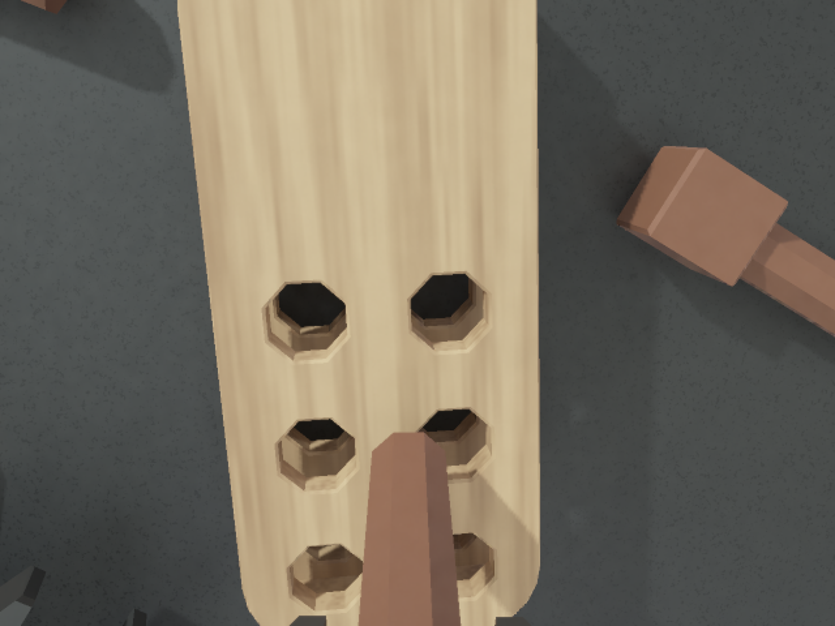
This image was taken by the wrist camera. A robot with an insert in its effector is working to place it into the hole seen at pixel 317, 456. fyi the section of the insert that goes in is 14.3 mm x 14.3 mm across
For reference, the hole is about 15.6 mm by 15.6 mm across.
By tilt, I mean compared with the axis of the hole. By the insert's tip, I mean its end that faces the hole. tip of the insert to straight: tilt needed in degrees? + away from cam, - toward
+7°
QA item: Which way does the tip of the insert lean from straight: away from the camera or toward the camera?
The tip leans 7° toward the camera.
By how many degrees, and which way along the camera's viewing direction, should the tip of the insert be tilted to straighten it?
7° away from the camera
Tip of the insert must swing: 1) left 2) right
1
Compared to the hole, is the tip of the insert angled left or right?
Right.
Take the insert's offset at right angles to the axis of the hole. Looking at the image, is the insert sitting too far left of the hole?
No
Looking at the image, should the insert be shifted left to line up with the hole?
Yes
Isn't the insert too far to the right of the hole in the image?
Yes
